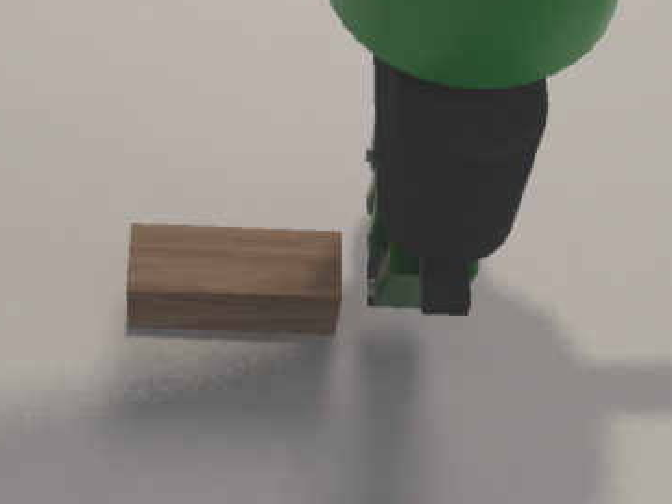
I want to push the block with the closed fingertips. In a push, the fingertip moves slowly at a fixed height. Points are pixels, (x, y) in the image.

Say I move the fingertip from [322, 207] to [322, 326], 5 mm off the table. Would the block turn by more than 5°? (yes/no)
yes
